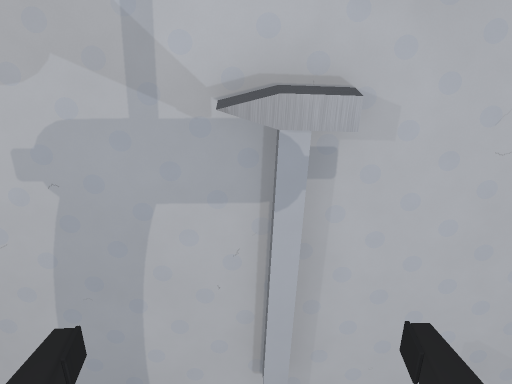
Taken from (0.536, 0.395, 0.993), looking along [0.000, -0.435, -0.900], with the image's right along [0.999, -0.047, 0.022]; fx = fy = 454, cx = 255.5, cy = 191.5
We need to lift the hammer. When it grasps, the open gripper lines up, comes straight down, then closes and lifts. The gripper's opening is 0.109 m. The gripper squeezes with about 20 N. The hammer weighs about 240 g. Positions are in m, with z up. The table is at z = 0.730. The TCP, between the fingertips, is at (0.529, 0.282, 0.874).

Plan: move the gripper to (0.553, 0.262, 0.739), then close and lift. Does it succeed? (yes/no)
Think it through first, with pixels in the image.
Open fingertips: (198, 206) and (371, 204)
Their height above the table: 0.009 m
Way in: clear.
The fingers overlap it by 0.006 m from their tips.
Width at the pads: 0.018 m
Once gripped, the pads press on it head-on.
Weight: about 240 g
Center of mass: (297, 135), 0.046 m horizontally from the middle of where it's gripped
The pads can hold that.
Answer: yes

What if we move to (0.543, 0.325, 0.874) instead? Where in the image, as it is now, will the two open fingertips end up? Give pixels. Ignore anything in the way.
(99, 228) and (459, 225)

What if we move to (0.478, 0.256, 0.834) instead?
(9, 325) and (255, 322)
